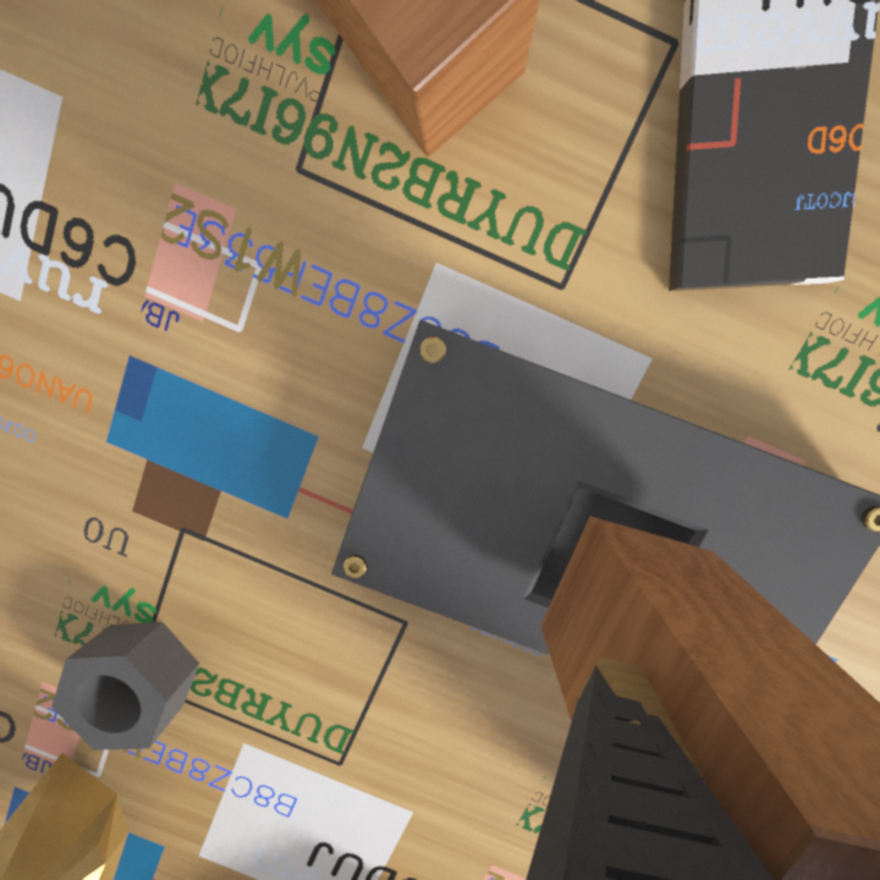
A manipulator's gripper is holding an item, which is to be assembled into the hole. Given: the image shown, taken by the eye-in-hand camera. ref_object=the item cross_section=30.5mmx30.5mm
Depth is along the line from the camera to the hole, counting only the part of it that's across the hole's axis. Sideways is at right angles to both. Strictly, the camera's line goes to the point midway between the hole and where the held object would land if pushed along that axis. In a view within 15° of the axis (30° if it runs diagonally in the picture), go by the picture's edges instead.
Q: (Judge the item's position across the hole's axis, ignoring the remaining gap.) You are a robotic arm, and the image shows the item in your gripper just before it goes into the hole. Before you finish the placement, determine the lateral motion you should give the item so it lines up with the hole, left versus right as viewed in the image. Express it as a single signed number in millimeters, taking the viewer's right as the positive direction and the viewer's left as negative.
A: +1.0 mm

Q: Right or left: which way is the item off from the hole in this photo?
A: It's off to the left.

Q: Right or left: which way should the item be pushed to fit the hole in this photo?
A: It should be pushed to the right.

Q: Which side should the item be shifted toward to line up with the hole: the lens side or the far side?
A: the lens side

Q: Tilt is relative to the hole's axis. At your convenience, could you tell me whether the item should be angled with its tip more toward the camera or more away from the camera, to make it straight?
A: Away

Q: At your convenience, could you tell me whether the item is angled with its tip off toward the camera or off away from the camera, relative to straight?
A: Toward

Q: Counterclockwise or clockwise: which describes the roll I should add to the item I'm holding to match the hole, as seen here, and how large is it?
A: Clockwise, 3.0°.

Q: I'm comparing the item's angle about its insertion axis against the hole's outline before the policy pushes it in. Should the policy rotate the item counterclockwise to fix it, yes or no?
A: No.
